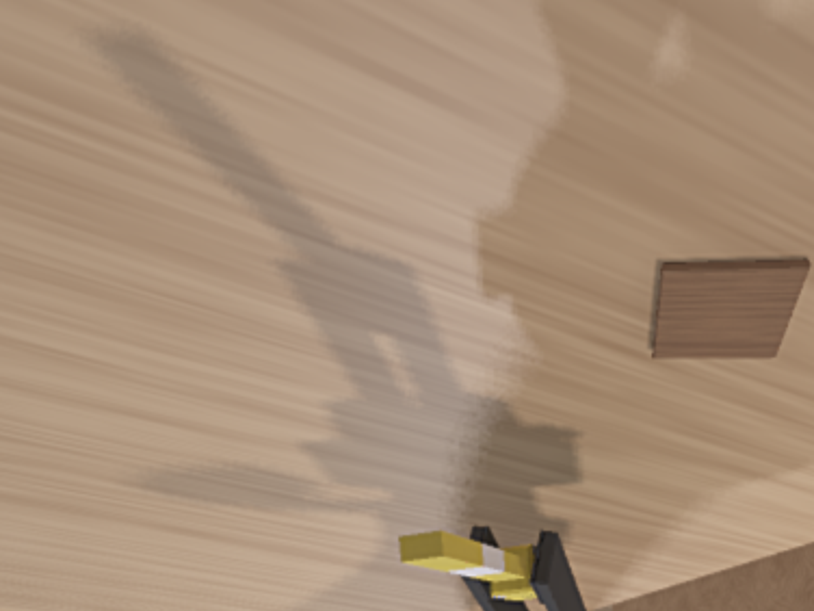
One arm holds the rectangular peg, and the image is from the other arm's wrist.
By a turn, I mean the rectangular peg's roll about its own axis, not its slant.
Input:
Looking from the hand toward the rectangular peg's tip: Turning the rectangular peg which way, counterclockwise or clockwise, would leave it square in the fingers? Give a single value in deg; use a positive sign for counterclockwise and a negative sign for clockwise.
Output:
12
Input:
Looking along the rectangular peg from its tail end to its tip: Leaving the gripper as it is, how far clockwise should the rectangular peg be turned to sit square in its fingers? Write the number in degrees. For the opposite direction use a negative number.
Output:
-12
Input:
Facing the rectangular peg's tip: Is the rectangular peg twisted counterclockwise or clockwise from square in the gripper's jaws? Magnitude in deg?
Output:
counterclockwise, 12°
